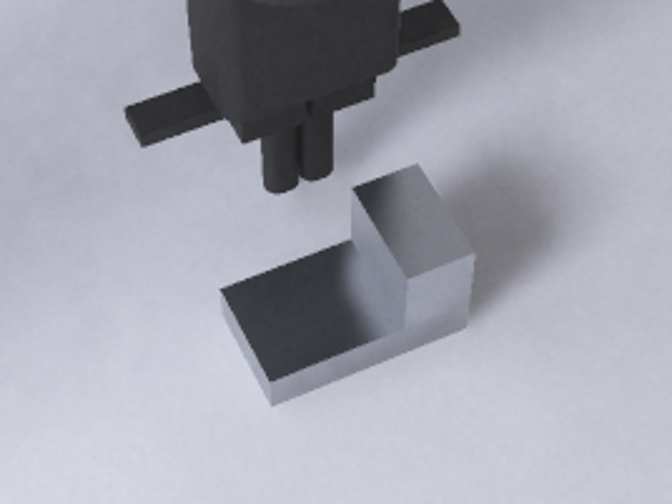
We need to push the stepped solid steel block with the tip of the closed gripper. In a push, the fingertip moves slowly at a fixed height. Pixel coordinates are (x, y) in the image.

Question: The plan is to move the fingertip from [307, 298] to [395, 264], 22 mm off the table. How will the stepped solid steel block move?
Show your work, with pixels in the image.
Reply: In the image, it goes mostly right.
The center of mass is at [369, 285]. Projected to the push's height, it's at [369, 274].
The push's line passes through the center of mass.
Pushing right, through the center of mass, slides it with almost no turn.
Answer: It slides along with almost no turn.
